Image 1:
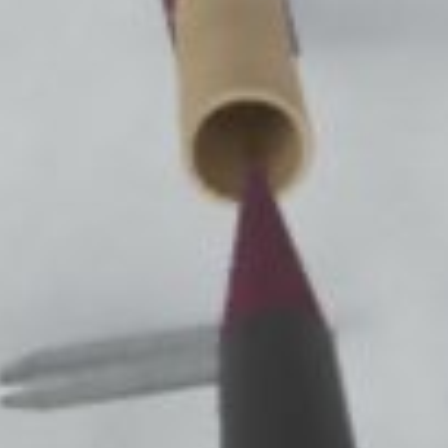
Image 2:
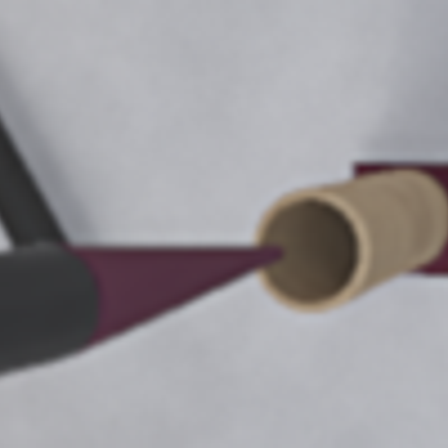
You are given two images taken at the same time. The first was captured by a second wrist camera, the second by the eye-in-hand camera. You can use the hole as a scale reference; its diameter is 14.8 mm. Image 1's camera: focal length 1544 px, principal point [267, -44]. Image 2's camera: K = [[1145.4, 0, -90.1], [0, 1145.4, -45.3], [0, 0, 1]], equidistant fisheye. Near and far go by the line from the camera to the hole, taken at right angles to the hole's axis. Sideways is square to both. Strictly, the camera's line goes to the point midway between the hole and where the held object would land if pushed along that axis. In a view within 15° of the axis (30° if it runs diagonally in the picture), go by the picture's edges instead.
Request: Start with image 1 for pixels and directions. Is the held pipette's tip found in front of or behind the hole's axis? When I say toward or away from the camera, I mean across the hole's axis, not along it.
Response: In front

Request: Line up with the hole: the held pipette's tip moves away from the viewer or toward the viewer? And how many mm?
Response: 1.7 mm away

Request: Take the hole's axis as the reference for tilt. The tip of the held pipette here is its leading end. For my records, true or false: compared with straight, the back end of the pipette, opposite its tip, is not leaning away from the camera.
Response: True

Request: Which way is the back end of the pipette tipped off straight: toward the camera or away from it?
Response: The back end is tipped toward the camera.
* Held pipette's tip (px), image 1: [253, 166]
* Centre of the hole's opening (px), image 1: [247, 150]
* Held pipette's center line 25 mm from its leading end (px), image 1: [263, 250]
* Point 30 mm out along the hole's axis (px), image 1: [263, 265]
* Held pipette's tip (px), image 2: [277, 252]
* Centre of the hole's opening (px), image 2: [309, 251]
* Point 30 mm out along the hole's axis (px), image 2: [223, 278]
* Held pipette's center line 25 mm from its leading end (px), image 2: [182, 275]
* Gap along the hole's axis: 8.4 mm
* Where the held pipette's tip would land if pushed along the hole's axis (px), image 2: [298, 246]
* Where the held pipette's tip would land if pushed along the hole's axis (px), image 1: [249, 138]
